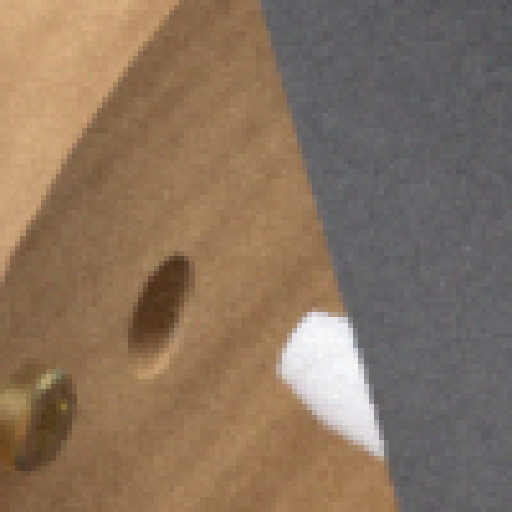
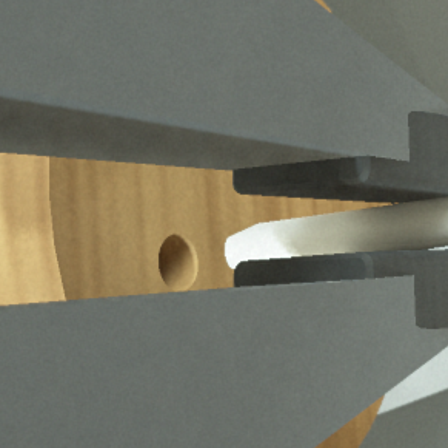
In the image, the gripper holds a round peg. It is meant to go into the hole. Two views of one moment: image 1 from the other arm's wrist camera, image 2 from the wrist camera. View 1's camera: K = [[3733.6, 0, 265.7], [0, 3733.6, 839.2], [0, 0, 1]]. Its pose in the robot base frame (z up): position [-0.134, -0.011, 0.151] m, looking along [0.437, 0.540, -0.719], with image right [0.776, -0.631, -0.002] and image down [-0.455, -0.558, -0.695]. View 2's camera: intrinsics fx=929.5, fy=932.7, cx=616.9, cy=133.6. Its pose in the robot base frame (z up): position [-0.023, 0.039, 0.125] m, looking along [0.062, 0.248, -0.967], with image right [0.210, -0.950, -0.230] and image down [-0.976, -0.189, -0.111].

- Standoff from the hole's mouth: 8.1 mm
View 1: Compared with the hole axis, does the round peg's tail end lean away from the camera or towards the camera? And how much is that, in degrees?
10° away
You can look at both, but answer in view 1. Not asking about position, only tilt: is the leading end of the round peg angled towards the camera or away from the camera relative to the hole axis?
Towards
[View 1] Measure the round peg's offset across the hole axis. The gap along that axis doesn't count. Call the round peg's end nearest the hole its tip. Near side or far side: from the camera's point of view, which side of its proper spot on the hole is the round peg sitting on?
Near side
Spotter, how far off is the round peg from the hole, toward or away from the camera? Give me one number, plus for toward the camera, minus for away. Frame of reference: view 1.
+0.9 mm
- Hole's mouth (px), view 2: (178, 262)
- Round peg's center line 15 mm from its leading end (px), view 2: (364, 233)
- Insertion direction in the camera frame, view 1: [-0.86, -0.36, 0.35]
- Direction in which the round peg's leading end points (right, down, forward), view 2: [-0.99, 0.14, -0.03]
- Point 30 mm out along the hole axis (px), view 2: (415, 225)
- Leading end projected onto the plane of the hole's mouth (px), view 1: (161, 294)
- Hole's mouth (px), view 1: (161, 316)
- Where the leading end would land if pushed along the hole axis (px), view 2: (170, 262)
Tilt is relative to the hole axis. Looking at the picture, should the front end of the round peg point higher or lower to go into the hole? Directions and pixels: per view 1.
lower
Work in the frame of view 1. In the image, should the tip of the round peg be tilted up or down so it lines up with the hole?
down
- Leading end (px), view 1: (297, 344)
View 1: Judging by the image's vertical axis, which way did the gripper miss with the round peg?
Up
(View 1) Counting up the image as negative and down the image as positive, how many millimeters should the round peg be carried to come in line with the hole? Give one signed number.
+1.0 mm
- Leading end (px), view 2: (231, 252)
